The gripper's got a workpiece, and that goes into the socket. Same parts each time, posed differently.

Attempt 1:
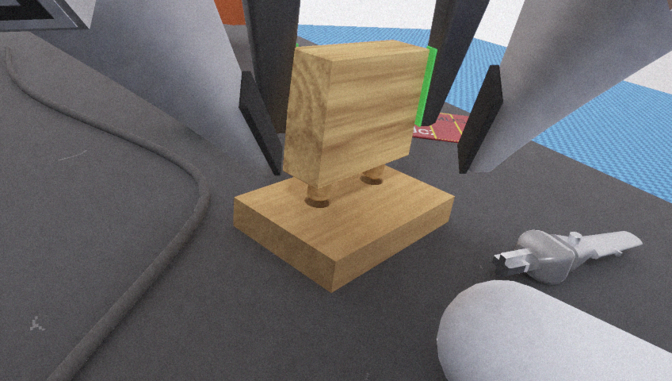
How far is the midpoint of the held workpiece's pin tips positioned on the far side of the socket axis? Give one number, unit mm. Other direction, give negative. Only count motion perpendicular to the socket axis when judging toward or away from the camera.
0.0
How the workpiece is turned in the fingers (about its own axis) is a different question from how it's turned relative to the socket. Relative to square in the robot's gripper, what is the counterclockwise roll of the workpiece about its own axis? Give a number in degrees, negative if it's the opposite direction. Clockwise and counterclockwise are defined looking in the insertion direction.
+21.8
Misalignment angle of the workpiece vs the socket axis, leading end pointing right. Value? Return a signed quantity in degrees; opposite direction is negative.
0.0
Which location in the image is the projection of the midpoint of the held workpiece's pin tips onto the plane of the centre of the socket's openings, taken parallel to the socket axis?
(346, 189)

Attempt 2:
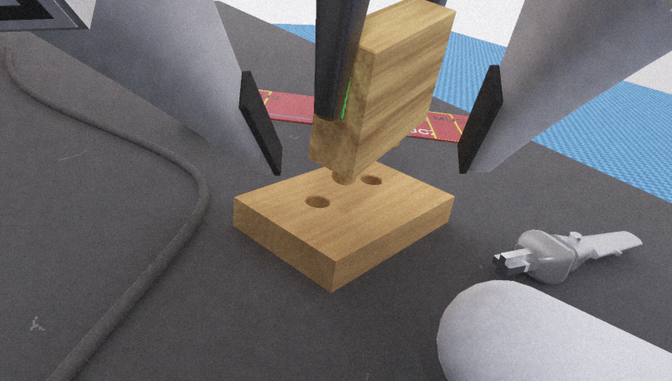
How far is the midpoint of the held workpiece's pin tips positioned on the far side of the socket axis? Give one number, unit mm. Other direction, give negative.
-2.4
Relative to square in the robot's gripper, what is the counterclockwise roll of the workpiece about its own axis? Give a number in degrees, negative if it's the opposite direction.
-5.5
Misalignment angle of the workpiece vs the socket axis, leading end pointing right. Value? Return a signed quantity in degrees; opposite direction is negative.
-1.9
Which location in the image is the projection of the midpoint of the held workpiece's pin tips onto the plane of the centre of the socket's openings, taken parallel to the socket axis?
(361, 195)

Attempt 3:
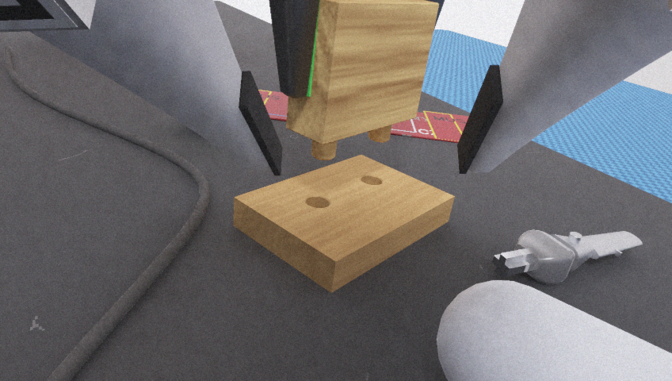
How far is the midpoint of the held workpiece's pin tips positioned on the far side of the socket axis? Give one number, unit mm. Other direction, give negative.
0.0
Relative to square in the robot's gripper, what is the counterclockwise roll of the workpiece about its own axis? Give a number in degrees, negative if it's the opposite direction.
0.0
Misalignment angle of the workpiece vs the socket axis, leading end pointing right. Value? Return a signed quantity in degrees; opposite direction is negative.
0.0
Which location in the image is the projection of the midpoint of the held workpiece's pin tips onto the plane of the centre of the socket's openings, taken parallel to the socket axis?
(346, 189)

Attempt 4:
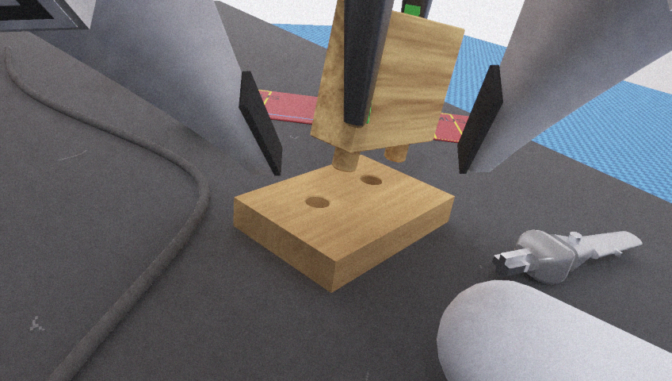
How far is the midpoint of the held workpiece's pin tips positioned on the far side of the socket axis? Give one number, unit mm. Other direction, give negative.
-4.7
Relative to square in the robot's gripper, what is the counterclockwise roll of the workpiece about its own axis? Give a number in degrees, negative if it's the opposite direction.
-21.6
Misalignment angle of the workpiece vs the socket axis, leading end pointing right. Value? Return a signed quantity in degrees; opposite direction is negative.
-4.6
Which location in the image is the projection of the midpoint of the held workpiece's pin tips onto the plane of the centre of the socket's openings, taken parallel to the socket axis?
(364, 198)

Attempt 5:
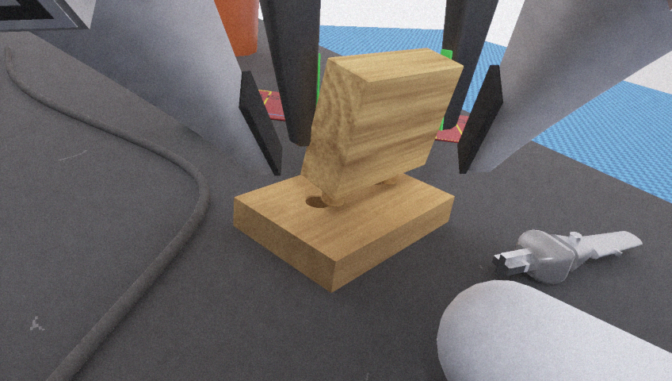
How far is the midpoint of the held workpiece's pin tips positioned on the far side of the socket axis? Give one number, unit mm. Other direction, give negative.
-0.3
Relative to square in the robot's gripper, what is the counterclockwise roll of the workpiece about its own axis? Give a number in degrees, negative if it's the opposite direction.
+17.6
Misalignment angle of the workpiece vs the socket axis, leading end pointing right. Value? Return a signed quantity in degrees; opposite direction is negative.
-7.4
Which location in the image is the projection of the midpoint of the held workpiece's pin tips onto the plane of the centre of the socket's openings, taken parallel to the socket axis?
(360, 192)

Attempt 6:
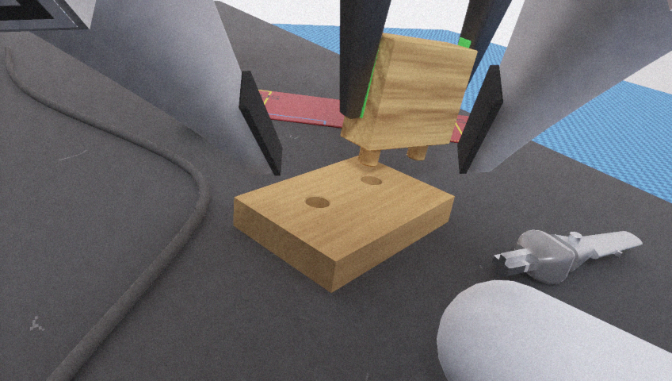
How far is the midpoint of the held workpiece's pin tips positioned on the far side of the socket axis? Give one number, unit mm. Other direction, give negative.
+29.5
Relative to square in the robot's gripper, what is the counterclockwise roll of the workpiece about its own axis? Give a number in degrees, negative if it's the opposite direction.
0.0
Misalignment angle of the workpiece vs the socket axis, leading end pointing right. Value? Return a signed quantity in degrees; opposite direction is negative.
-4.2
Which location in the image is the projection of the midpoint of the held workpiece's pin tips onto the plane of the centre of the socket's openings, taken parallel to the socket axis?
(391, 165)

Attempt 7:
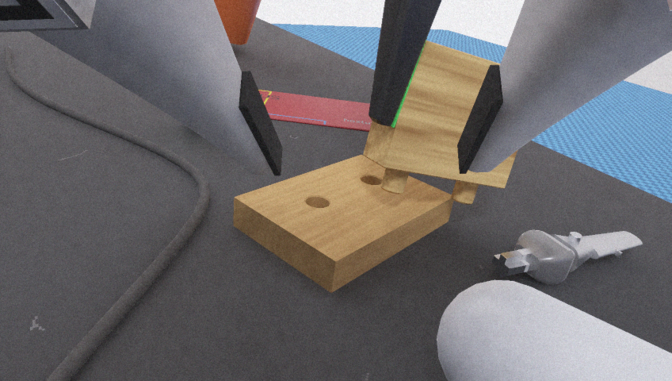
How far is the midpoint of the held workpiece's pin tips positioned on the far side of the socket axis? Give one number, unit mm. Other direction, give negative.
-1.0
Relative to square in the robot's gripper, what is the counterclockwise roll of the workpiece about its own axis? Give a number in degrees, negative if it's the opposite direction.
-14.3
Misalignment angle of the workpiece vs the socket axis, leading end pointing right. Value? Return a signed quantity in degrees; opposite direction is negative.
-5.1
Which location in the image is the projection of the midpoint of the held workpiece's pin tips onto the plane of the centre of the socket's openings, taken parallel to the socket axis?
(425, 206)
